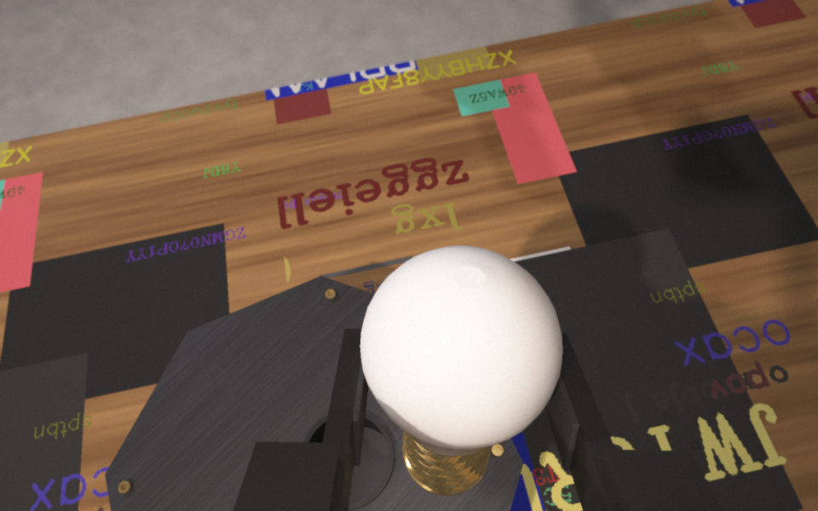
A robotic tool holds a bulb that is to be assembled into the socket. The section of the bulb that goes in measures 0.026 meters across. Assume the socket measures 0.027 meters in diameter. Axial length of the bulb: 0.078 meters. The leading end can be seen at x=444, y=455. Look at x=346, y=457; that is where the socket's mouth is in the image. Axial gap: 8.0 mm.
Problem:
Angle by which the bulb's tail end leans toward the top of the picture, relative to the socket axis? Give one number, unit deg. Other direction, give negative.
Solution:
20
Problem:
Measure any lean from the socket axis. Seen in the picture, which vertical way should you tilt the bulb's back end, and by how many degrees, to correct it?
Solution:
Down, 20°
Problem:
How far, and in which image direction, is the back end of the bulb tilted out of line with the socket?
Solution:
4° to the right
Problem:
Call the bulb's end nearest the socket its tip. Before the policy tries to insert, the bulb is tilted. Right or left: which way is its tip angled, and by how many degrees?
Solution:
Left, 4 degrees
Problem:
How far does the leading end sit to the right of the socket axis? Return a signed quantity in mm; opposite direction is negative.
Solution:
31
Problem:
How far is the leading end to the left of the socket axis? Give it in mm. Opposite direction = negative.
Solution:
-31
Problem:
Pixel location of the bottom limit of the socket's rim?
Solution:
x=344, y=504
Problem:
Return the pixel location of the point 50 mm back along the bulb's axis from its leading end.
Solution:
x=458, y=357
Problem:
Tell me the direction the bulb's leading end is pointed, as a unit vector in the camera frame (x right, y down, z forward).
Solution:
[-0.02, 0.72, 0.69]
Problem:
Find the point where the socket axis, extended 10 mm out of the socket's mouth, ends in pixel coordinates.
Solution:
x=341, y=454
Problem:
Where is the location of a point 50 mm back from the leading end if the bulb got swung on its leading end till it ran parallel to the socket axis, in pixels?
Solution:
x=444, y=429
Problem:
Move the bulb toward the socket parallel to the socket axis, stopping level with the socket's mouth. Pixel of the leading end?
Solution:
x=444, y=457
